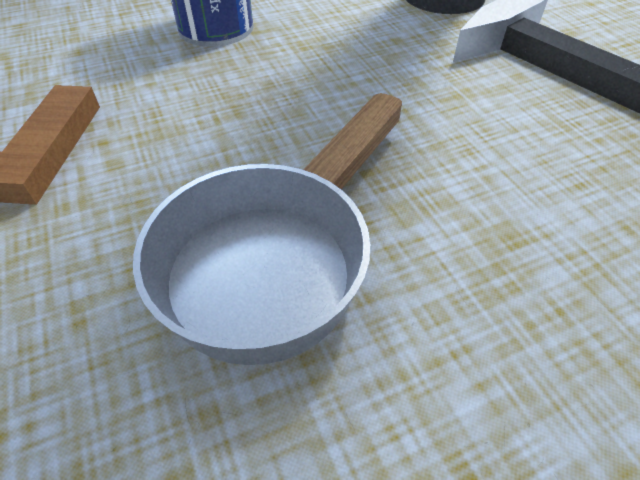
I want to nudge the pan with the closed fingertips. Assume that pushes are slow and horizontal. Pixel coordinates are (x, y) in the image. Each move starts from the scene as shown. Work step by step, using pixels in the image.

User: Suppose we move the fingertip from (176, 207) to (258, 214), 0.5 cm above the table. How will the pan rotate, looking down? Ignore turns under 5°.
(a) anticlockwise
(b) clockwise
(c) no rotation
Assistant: Center of mass: (267, 254)
Looking along the push, its line passes 3.5 cm left of the center of mass.
Pushing on the left turns it clockwise.
Answer: b

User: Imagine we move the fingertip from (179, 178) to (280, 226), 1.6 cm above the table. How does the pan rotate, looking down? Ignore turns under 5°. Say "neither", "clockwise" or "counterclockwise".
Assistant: Center of mass: (267, 254)
Looking along the push, its line passes 1.8 cm left of the center of mass.
Pushing on the left turns it clockwise.
Answer: clockwise

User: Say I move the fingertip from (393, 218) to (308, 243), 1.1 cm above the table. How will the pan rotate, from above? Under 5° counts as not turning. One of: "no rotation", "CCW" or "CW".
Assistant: Center of mass: (267, 254)
Looking along the push, its line passes 0.1 cm left of the center of mass.
That leaves almost no lever to turn it.
Answer: no rotation
